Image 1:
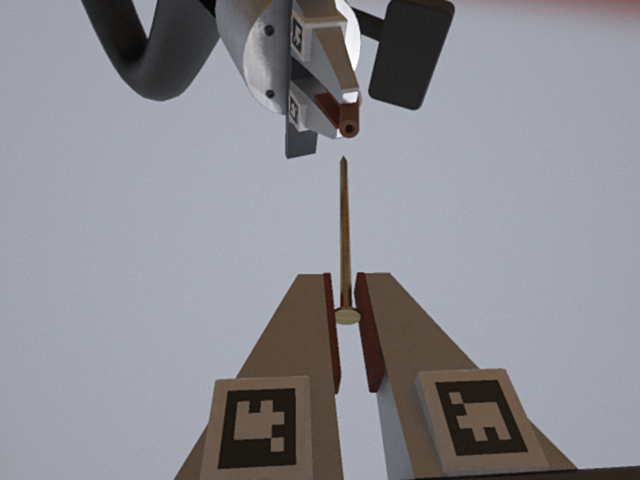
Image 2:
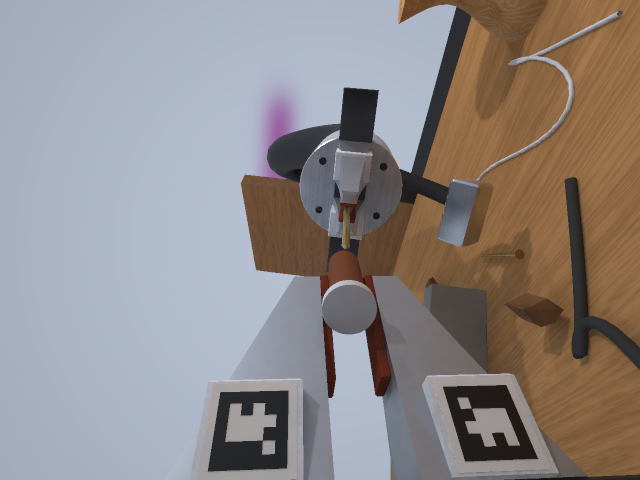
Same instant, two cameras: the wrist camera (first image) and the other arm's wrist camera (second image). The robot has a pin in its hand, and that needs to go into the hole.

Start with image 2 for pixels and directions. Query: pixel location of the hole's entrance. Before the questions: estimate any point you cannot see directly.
(343, 265)

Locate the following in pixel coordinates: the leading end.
(345, 249)

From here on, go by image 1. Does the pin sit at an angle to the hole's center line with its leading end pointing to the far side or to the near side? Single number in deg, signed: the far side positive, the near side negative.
+3

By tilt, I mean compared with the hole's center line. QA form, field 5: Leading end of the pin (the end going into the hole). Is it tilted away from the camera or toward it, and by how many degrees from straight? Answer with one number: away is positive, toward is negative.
3°

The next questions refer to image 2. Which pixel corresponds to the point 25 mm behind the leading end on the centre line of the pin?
(346, 230)

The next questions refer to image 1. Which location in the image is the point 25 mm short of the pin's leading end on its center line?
(344, 194)

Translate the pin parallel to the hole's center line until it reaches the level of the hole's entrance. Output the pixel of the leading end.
(344, 124)

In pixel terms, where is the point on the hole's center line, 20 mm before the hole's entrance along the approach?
(348, 155)

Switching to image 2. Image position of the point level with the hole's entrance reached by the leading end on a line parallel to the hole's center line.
(349, 272)

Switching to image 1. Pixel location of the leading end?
(343, 156)

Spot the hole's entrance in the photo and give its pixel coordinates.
(349, 129)

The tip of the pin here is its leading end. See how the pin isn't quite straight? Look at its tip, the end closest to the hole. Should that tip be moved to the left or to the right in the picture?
Right

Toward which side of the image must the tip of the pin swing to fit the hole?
Right

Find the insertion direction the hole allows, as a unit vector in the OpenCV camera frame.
[0.07, -0.74, 0.67]

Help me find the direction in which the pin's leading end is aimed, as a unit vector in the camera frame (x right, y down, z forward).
[0.04, -0.70, 0.71]

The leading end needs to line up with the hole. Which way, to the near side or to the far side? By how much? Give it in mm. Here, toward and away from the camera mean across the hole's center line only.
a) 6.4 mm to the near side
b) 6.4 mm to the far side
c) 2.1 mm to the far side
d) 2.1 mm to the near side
c

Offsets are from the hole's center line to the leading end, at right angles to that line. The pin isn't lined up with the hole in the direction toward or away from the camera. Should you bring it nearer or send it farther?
Farther

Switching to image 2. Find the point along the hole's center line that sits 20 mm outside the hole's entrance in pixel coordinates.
(341, 246)
